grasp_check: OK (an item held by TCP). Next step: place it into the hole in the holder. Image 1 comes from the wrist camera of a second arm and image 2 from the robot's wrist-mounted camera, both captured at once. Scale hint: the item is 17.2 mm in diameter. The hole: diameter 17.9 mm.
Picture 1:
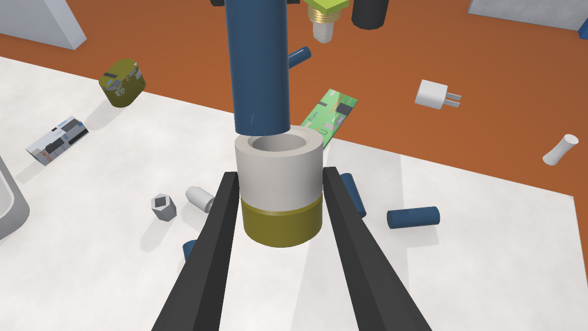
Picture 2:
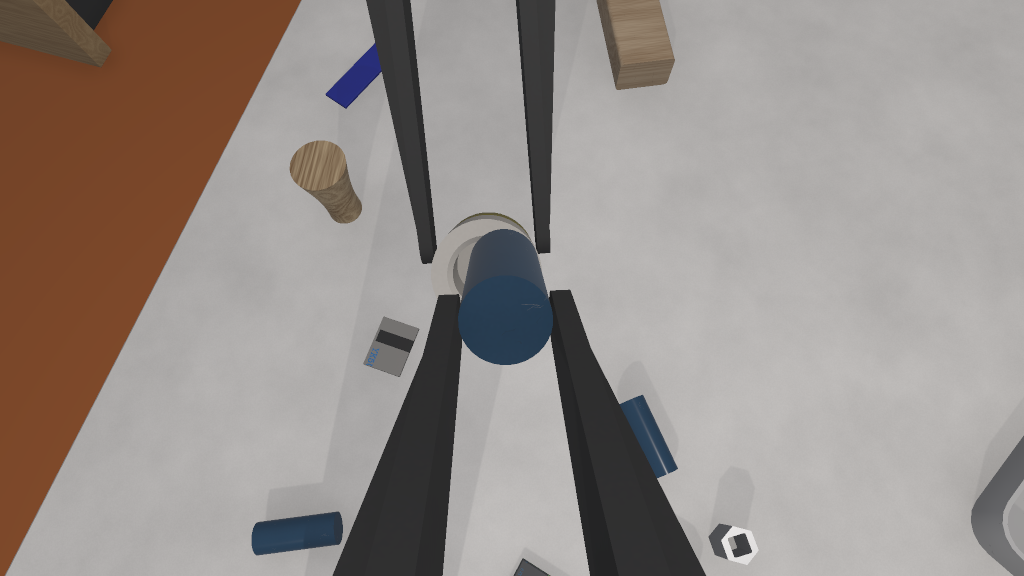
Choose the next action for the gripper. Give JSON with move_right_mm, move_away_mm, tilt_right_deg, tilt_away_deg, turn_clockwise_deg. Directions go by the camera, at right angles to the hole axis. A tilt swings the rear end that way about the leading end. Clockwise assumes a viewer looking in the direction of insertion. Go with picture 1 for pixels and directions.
{"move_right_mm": 4.9, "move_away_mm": 3.4, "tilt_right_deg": -1, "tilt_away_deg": -6, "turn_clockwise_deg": 0}
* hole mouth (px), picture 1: [278, 139]
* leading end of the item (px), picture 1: [263, 129]
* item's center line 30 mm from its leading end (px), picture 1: [257, 25]
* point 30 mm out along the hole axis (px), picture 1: [274, 43]
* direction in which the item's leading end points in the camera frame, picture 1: [0.03, 0.94, 0.34]
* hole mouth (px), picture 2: [486, 274]
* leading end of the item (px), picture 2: [503, 262]
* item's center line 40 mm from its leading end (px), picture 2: [505, 313]
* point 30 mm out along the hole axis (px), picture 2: [483, 297]
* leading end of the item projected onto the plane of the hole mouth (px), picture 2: [503, 260]
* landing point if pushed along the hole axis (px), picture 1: [264, 143]
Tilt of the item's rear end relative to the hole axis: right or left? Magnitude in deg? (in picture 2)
0.0°
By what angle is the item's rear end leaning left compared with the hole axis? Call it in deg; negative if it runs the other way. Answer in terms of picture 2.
0.0
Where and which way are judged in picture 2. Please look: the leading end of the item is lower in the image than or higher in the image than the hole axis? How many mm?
higher, 3.9 mm
